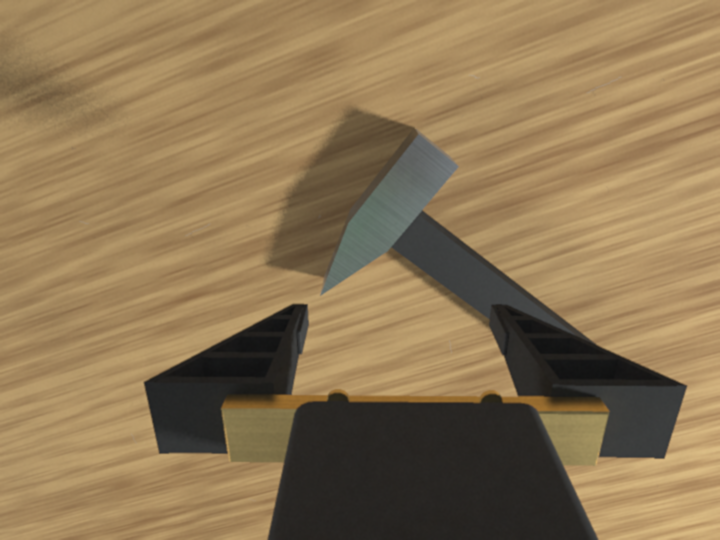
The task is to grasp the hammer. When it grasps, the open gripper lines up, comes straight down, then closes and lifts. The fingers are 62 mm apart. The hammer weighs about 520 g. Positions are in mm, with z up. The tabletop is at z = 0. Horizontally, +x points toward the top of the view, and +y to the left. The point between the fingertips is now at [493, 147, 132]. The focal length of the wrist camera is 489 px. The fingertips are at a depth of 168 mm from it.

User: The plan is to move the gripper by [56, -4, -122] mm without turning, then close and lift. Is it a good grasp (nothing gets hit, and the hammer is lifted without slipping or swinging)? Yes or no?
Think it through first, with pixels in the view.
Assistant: Open fingertips: [338, 110] and [456, 109]
Their height above the table: 9 mm
Way in: clear.
Between the pads: nothing. They close 6 mm to the side of it.
Answer: No
